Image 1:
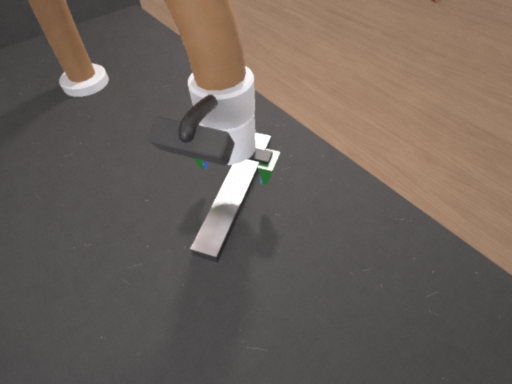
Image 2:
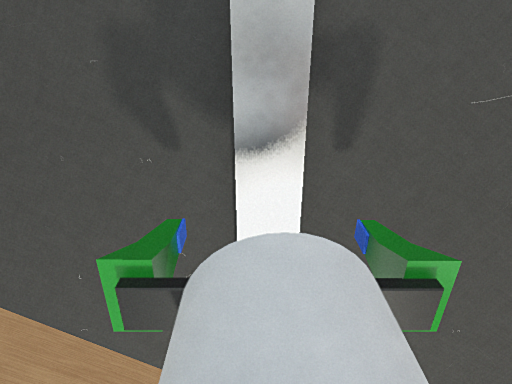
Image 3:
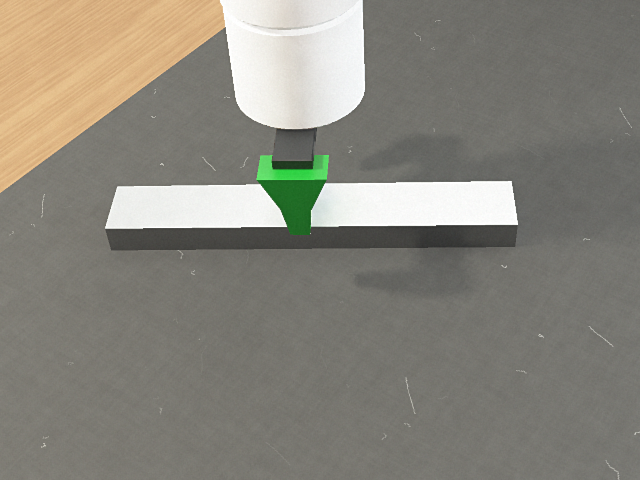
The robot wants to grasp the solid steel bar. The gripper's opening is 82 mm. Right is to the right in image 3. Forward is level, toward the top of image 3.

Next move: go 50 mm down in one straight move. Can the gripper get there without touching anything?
No
